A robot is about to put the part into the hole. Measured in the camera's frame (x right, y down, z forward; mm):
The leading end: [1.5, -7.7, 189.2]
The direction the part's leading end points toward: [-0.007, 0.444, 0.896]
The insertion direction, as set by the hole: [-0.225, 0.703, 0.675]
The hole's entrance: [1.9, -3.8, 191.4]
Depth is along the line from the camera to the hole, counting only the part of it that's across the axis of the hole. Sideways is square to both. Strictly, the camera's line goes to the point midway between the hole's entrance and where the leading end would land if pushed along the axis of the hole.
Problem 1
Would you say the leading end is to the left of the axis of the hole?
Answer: yes

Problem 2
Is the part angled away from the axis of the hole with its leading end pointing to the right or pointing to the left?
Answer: right

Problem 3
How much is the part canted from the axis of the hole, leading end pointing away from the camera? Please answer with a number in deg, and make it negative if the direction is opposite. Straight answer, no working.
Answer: 22

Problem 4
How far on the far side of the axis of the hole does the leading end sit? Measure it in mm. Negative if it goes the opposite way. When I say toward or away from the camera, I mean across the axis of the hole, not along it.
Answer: 0.8
